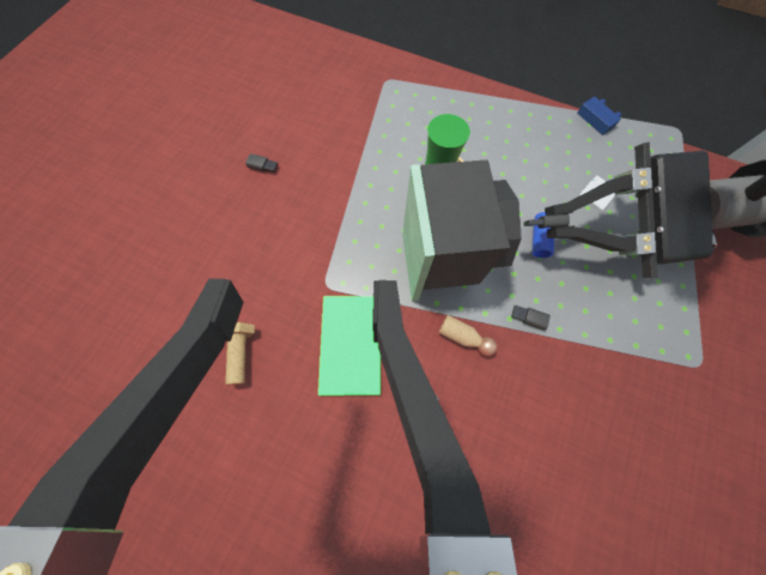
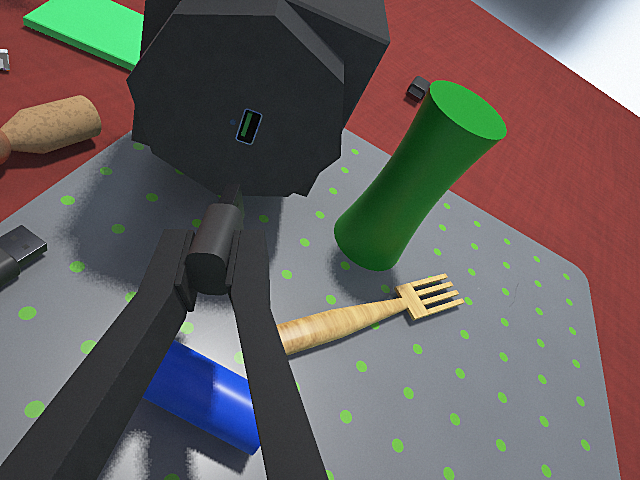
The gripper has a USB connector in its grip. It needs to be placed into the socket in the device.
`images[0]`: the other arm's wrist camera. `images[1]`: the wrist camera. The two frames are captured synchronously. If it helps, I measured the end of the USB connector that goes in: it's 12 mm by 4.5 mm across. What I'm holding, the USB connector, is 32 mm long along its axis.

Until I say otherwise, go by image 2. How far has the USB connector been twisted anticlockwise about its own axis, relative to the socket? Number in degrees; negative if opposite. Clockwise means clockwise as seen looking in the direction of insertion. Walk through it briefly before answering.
Across its tip, its midline runs from (228, 199) to (242, 199)
Matched to the socket, that would run from (228, 196) to (242, 202)
So it's rolled about 23° anticlockwise
=> 23
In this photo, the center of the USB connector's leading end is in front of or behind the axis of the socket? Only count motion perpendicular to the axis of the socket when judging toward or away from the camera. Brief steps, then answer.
Image 2: tip at (235, 199), socket at (248, 127)
Image 1: tip at (526, 223), socket at (500, 222)
Let g be the gap along the axis, d the offset away from image 2's camera, and s the offset to the right in image 2
s ≈ 1.3 mm
In image 2 it looks 22.2 mm out along the axis: 0.59 g + 0.81 d - 0.01 s = 22.2
In image 1 it looks 20.8 mm out along the axis: 0.93 g - 0.35 d - 0.15 s = 20.8
Solving: g = 25.8 mm, d = 8.6 mm
=> Behind
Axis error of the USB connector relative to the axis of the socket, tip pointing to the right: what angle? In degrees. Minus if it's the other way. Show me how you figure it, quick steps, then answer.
Tip at (235, 199)
30 mm back along its center line: (210, 268)
If it were straight, that would be at (217, 277)
The difference has a component of 8.8 px to the left
At about 3.91 px/mm, that's 8.8 / 3.91 = 2.3 mm
Its tail end leans asin(2.3 / 30) = 4° that way, so its tip points to the right
=> 4
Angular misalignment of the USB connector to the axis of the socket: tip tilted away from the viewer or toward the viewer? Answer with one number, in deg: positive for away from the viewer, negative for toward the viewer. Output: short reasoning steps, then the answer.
Tip at (235, 199)
30 mm back along its center line: (210, 268)
If it were straight, that would be at (217, 277)
The difference has a component of 6.9 px toward the viewer
At about 2.21 px/mm, that's 6.9 / 2.21 = 3.1 mm
Its tail end leans asin(3.1 / 30) = 6° that way, so its tip points away from the viewer
=> 6
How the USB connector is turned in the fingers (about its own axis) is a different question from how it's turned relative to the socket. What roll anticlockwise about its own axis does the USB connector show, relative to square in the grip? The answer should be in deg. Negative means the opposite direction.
0
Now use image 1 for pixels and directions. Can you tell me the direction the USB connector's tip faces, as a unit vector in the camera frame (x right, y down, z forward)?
[-1.00, 0.05, 0.08]
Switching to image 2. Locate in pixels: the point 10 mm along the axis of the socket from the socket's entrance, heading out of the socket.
(244, 145)
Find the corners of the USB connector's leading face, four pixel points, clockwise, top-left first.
(225, 183), (240, 183), (245, 215), (231, 214)
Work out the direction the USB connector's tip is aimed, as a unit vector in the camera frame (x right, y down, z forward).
[0.07, -0.66, 0.74]
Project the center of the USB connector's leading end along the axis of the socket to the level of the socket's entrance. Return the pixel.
(247, 148)
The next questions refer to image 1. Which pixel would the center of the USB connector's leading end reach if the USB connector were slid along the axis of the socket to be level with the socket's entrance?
(496, 225)
